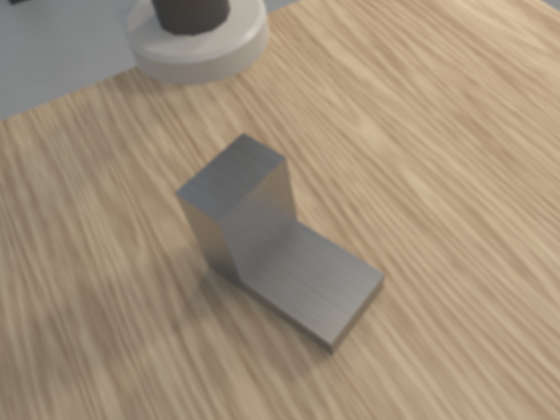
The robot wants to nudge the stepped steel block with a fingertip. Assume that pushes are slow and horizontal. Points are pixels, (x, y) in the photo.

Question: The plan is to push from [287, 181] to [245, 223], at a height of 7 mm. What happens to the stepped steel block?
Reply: It slides, and turns counterclockwise by about 30° (seen from above).
